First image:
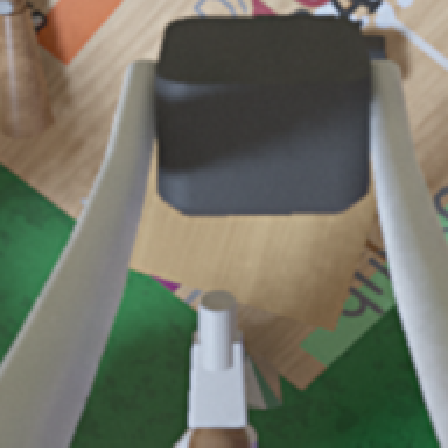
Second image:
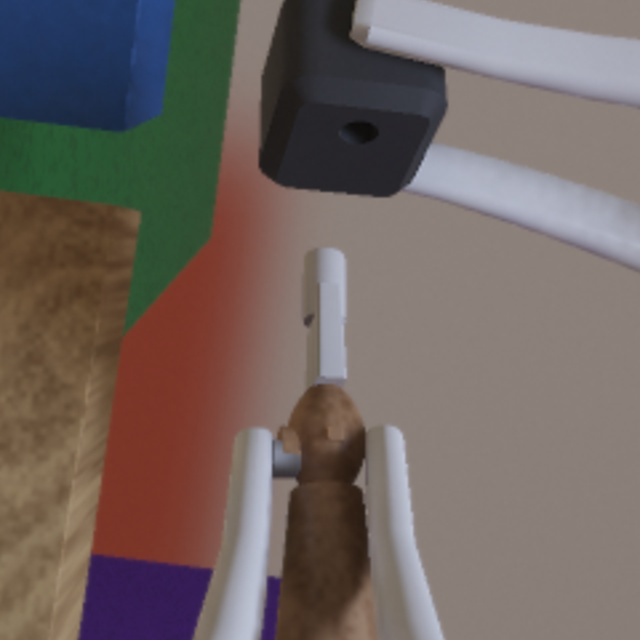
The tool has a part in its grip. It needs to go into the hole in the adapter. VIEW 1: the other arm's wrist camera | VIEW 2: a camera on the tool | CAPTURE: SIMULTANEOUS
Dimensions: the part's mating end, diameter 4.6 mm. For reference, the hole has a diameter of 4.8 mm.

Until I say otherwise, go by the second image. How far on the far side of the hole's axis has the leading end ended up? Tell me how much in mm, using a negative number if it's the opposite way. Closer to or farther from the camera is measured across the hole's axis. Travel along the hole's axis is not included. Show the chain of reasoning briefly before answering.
The second image: leading end at (324, 257), hole at (358, 132)
The first image: leading end at (217, 300), hole at (225, 179)
Let g be the gap along the axis, d the offset away from the second image's camera, and s the offset to the right in the second image
s ≈ -4.3 mm
In the second image it looks 13.6 mm out along the axis: 0.82 g + 0.58 d + 0.01 s = 13.6
In the first image it looks -1.0 mm across the axis (right is positive): 0.97 d - 0.25 s = -1.0
Solving: g = 18.2 mm, d = -2.1 mm
Answer: -2.1
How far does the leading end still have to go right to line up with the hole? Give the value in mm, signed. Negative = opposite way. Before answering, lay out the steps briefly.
Leading end at (324, 257), hole at (358, 132)
Gap along the axis ≈ 18.2 mm
Pushed straight in, it lands at (322, 123)
Its miss has a component of 36.1 px left
Scale that way ≈ 8.31 px/mm
Offset = 36.1 / 8.31 = 4.3 mm
Answer: +4.3
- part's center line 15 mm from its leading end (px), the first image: (218, 413)
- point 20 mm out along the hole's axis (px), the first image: (226, 339)
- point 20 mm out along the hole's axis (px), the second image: (363, 280)
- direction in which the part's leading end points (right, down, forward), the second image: [-0.02, -0.79, 0.61]
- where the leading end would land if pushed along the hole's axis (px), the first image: (216, 159)
